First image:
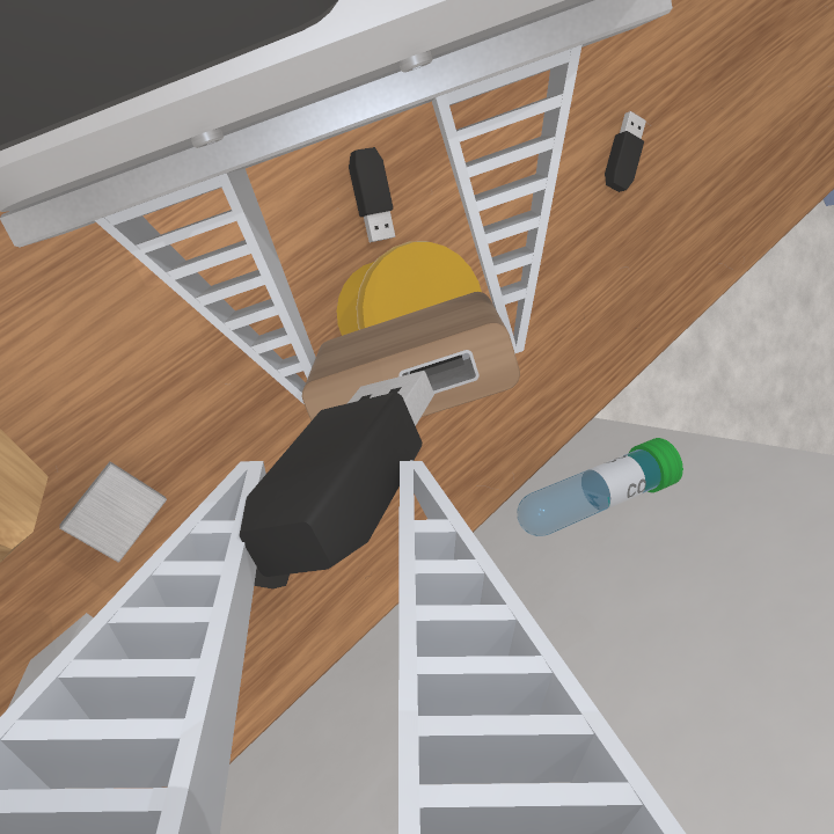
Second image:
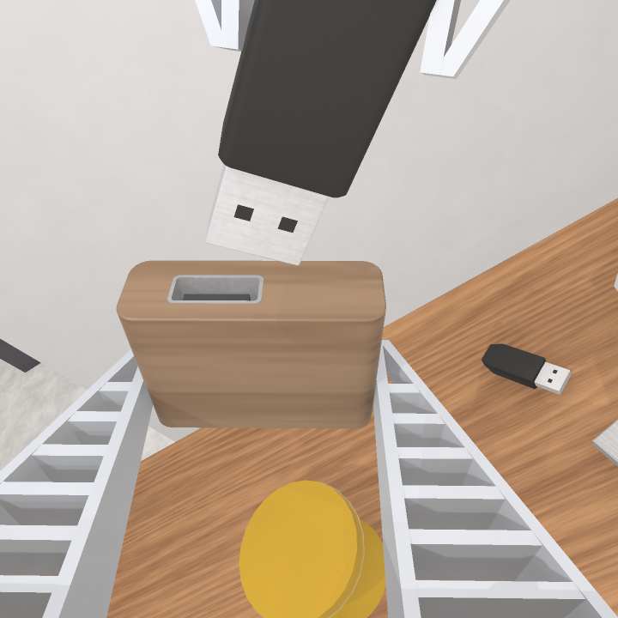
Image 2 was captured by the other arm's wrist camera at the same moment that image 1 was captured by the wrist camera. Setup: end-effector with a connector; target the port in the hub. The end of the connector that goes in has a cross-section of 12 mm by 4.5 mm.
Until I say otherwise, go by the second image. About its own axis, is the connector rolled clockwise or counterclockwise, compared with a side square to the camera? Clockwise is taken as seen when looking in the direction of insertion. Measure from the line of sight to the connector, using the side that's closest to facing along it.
Counterclockwise

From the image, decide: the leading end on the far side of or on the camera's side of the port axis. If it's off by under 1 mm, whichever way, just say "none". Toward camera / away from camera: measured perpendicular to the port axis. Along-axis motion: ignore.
Camera's side

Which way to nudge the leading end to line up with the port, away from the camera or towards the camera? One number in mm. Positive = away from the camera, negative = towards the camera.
5

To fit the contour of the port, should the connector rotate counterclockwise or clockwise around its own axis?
Clockwise

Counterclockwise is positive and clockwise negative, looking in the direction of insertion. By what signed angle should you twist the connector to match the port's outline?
-3°

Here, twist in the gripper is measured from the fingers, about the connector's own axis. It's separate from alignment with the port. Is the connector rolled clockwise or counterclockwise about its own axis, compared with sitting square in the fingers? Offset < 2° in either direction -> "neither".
Counterclockwise

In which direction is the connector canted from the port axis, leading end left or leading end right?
Left
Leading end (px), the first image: (397, 390)
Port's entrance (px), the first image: (439, 375)
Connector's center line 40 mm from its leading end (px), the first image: (285, 548)
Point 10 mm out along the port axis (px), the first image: (441, 394)
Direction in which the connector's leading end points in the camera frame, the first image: [0.30, -0.49, 0.82]
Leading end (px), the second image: (253, 244)
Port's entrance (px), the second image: (216, 289)
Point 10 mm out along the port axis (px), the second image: (206, 233)
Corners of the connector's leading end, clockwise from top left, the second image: (207, 222), (297, 245), (298, 267), (204, 243)
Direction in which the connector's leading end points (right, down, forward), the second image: [-0.34, 0.68, 0.65]
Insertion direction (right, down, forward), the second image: [0.01, 0.69, 0.72]
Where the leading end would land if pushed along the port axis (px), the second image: (259, 305)
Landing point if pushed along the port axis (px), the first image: (397, 370)

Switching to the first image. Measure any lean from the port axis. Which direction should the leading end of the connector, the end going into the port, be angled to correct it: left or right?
left

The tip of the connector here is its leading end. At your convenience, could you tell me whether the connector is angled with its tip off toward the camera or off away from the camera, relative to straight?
Toward

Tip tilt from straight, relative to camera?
8° toward the camera.
